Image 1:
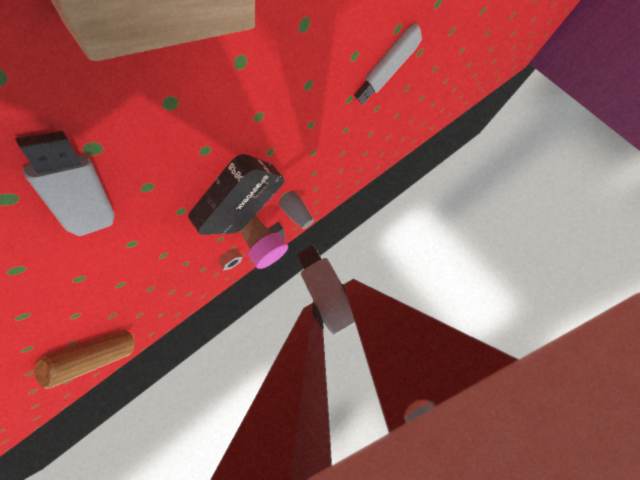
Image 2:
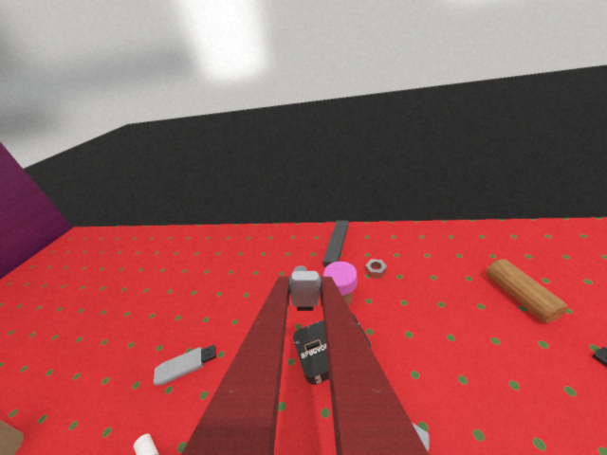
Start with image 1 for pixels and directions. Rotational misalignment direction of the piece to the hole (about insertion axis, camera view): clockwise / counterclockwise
clockwise

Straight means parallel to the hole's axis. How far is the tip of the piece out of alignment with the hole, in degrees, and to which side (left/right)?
9 degrees, right

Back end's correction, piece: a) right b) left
a

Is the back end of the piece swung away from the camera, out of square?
No

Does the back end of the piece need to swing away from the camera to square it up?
Yes

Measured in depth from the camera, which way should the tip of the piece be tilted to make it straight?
Toward the camera
